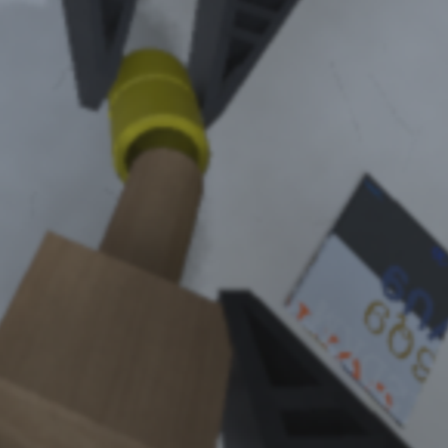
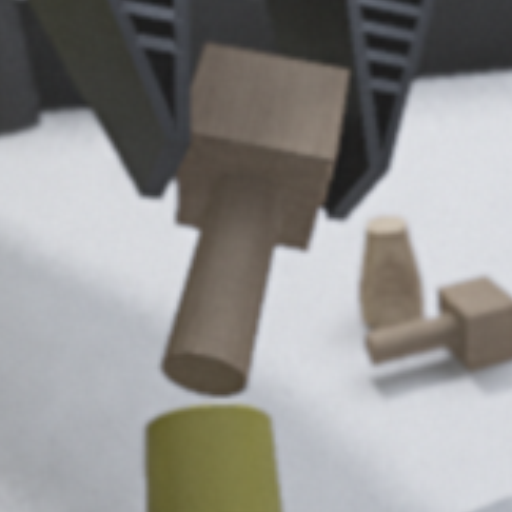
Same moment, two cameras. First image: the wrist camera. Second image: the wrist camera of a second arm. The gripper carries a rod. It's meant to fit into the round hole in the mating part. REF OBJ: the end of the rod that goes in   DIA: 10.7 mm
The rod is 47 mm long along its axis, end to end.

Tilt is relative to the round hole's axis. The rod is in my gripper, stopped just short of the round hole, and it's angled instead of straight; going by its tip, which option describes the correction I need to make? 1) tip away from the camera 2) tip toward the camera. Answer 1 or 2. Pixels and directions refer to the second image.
1

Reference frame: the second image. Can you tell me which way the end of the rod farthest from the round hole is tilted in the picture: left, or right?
Right

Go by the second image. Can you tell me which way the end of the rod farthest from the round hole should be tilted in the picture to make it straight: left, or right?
Left
